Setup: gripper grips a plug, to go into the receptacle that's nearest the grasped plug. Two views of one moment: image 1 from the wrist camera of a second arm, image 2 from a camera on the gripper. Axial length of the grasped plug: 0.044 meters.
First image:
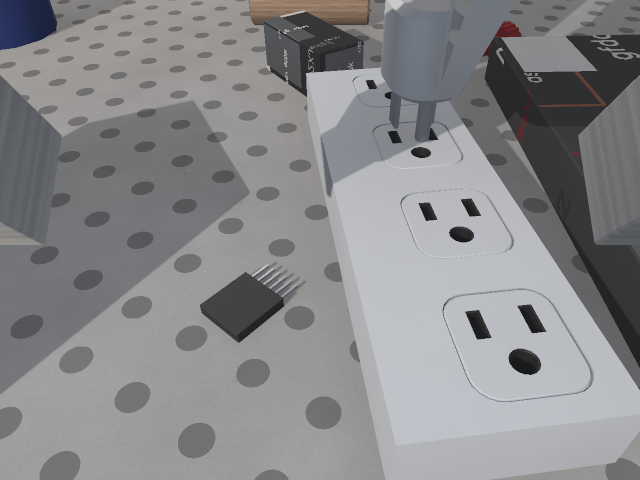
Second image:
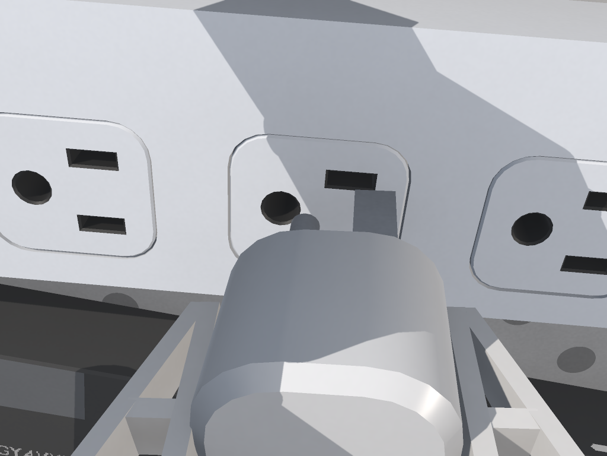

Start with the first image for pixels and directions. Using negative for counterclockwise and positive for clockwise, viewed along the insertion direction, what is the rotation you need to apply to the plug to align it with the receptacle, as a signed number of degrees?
+4°

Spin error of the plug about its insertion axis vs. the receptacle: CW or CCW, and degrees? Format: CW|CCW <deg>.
CCW 4

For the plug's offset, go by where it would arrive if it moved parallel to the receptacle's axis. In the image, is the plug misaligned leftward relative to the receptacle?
Yes

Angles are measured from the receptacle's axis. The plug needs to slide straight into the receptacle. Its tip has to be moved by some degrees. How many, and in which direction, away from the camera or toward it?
2 degrees, toward the camera.

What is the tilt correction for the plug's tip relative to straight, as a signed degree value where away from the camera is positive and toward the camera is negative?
-2°

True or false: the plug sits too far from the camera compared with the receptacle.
True

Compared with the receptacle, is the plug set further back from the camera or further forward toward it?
Further back
